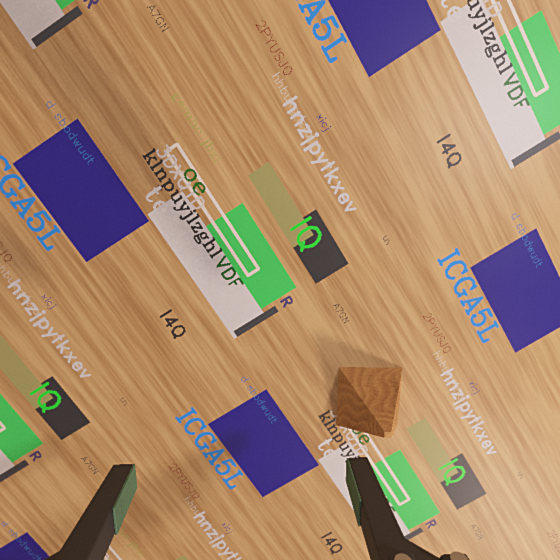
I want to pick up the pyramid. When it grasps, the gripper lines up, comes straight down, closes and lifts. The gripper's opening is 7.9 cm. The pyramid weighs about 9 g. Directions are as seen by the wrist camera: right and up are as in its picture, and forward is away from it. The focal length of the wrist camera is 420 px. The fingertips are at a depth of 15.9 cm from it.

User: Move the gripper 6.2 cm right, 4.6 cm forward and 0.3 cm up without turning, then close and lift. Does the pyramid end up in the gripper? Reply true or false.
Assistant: true

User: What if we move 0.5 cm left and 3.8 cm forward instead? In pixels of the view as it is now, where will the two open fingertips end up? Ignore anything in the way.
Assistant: (152, 437) and (321, 433)

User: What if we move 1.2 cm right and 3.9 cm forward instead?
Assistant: (191, 436) and (359, 432)
